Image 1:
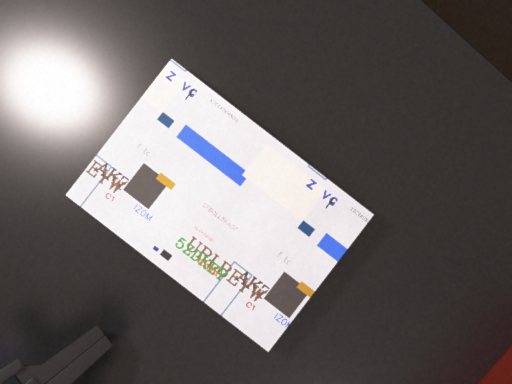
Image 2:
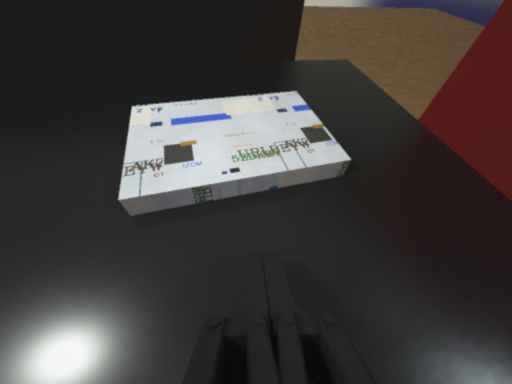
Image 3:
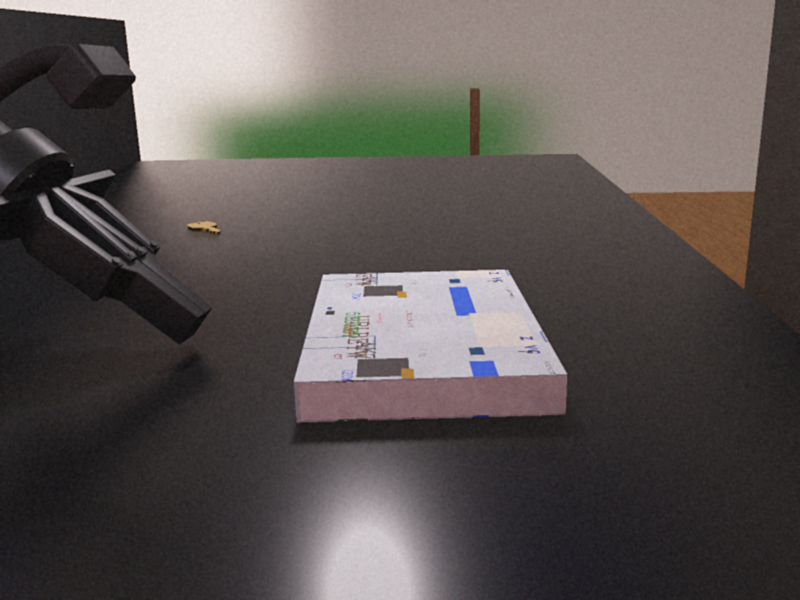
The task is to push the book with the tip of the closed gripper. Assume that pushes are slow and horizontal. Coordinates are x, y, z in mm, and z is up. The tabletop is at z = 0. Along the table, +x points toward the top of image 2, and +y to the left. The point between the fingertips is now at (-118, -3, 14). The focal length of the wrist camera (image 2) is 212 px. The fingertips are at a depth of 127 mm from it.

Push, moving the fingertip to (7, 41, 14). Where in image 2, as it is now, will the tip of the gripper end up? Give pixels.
(213, 136)

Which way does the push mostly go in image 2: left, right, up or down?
up

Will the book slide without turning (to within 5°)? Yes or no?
No
